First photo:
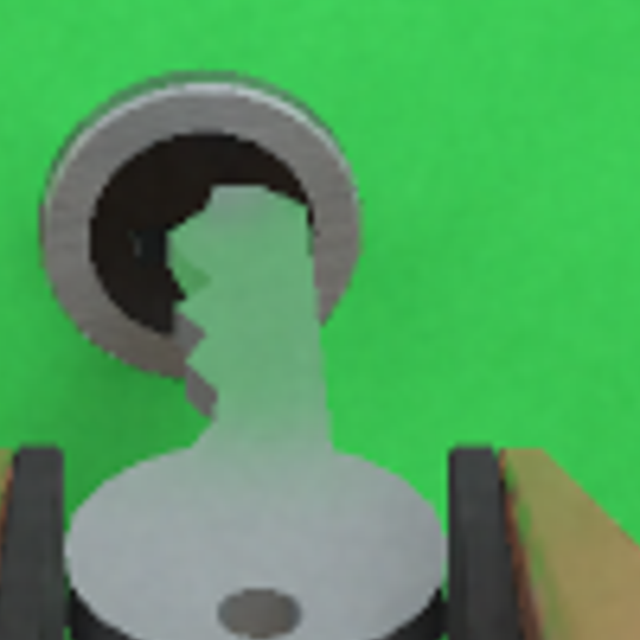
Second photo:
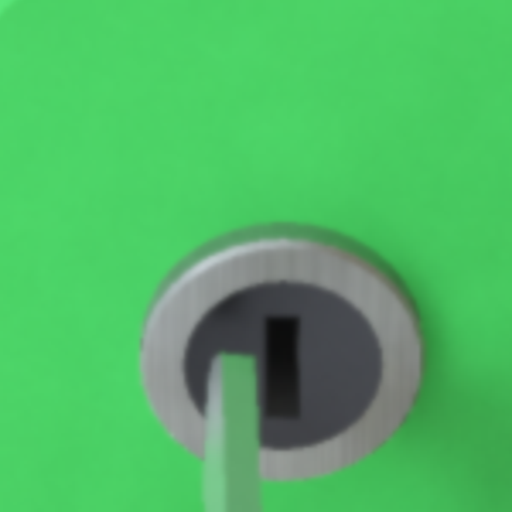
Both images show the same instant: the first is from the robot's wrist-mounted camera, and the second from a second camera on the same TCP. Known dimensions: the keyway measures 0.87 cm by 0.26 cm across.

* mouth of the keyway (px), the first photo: (202, 236)
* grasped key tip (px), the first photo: (235, 202)
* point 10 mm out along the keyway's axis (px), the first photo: (211, 311)
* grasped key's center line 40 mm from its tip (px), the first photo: (256, 583)
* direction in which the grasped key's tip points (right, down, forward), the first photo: [-0.03, -0.27, 0.96]
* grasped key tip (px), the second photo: (226, 375)
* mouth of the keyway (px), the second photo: (282, 366)
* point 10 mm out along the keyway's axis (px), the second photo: (287, 459)
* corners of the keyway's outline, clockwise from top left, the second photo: (264, 315), (301, 314), (300, 417), (265, 417)
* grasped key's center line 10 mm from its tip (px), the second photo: (230, 479)
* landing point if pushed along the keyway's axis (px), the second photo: (226, 336)
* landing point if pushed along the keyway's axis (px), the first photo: (231, 171)
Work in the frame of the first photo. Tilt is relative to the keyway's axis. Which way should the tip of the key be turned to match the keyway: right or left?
Left
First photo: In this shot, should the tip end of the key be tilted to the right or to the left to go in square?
It should be tilted to the left.
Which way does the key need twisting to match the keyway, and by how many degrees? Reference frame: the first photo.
Counterclockwise, 10°
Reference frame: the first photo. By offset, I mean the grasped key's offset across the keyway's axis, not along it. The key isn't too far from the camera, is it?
No, it isn't.
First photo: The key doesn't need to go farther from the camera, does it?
Yes, it does.
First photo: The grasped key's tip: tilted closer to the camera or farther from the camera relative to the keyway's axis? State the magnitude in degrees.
closer, 1°
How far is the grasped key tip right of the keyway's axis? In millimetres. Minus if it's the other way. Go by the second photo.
-4.0
